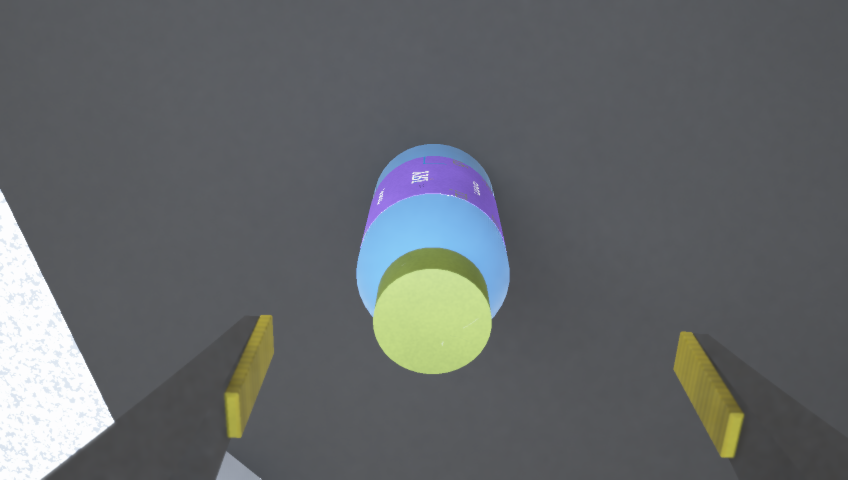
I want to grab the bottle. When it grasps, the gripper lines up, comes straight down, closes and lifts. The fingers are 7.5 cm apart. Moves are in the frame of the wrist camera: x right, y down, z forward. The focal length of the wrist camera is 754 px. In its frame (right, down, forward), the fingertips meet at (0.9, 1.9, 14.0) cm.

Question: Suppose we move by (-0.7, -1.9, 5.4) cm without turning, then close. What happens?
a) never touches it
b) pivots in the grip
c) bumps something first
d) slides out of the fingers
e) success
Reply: d

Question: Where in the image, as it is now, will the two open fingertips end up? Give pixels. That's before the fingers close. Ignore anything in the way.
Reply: (289, 235) and (580, 246)

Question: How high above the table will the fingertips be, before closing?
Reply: 6.3 cm

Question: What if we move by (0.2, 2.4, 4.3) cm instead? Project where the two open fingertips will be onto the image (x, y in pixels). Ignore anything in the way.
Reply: (318, 411) and (627, 423)

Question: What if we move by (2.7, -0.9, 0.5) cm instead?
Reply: (419, 285) and (807, 300)

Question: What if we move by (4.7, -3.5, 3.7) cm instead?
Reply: (505, 163) and (823, 176)

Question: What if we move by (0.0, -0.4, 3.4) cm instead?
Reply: (302, 298) and (627, 311)

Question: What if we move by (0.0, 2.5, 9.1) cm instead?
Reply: (332, 379) and (577, 389)

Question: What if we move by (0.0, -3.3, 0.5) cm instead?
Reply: (279, 157) and (667, 172)
